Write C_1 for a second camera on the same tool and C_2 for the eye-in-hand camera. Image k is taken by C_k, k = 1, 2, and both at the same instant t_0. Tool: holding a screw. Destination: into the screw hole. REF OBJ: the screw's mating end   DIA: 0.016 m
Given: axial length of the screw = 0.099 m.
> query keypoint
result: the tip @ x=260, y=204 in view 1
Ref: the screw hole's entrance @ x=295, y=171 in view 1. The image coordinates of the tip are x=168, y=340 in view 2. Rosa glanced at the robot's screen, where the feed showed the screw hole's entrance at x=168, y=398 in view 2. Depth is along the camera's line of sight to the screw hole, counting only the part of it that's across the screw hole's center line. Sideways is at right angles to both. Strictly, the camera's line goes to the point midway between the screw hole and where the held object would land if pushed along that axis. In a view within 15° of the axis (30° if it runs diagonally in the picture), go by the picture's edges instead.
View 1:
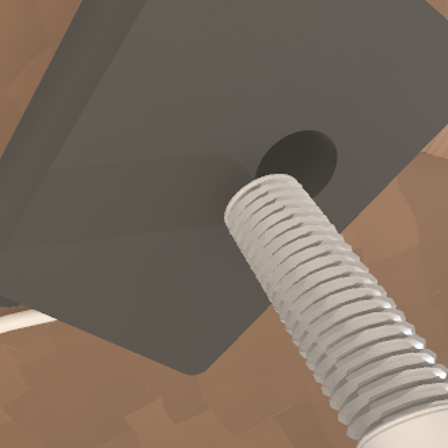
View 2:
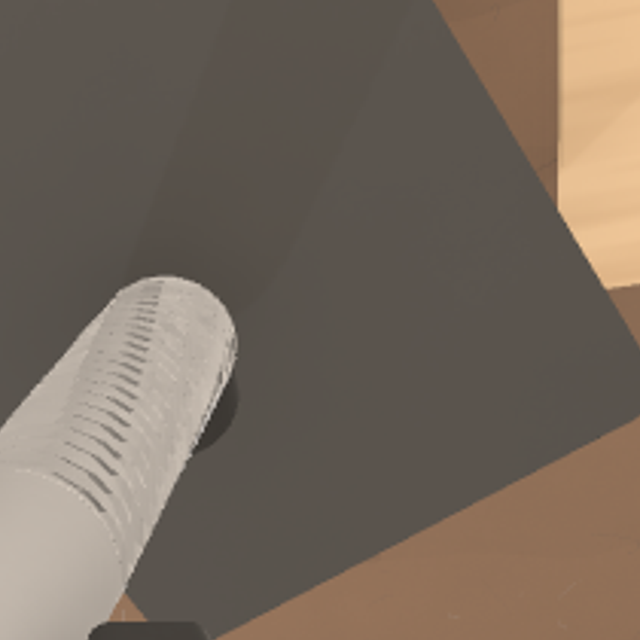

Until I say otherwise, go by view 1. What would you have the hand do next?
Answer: Swing the screw's back end 9 degrees up in the image and 13 degrees toward the camera, pivoting on its tip. Shift the screw 8.9 mm up in the image and 4.3 mm away from the camera. Then guide it straight in.
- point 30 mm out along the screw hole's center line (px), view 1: x=384, y=235
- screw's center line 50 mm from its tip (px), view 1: x=407, y=420
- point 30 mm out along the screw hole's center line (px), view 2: x=186, y=522
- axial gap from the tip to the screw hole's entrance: 5.6 mm
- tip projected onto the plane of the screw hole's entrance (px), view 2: x=165, y=322
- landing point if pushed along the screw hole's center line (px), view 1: x=249, y=193
